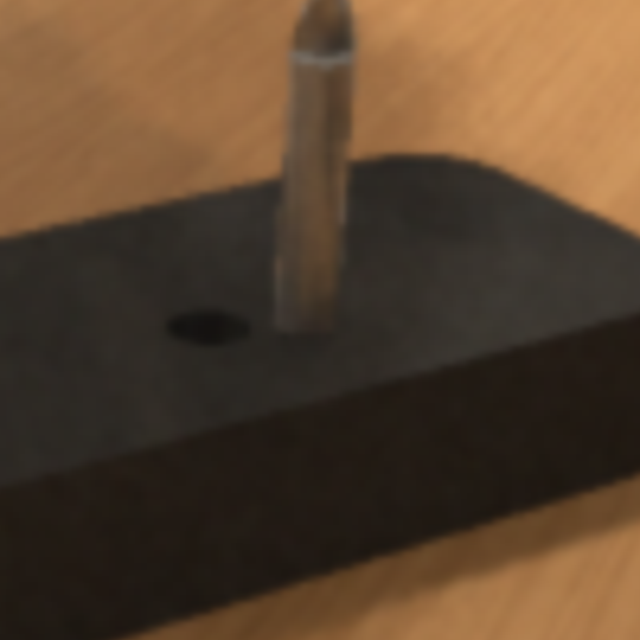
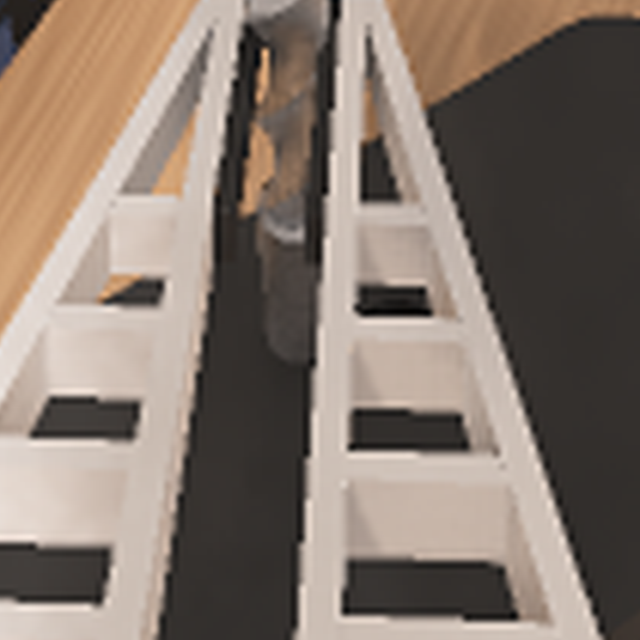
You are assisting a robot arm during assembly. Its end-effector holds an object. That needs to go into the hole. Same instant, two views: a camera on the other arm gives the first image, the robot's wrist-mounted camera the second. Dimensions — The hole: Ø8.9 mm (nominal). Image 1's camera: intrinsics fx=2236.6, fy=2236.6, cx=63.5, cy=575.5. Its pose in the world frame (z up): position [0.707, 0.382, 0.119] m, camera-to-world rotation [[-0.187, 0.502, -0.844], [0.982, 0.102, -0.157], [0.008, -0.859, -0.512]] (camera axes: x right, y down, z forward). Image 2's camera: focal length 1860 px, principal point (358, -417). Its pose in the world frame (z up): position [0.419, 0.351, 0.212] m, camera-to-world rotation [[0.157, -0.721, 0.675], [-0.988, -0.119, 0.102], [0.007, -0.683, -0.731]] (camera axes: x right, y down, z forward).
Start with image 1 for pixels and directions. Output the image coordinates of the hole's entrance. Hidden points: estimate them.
(208, 327)

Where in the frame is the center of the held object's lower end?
(304, 329)

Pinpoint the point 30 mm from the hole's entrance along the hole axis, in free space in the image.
(221, 49)

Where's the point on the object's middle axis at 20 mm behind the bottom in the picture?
(316, 147)

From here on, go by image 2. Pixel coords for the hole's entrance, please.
(397, 341)

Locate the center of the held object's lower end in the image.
(299, 332)

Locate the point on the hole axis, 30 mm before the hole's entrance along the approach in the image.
(404, 213)

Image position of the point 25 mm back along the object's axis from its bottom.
(294, 226)

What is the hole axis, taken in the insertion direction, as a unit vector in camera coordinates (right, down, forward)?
[-0.01, 0.68, 0.73]

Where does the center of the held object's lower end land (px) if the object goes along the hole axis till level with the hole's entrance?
(299, 333)

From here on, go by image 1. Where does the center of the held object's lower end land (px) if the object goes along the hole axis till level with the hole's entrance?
(304, 332)
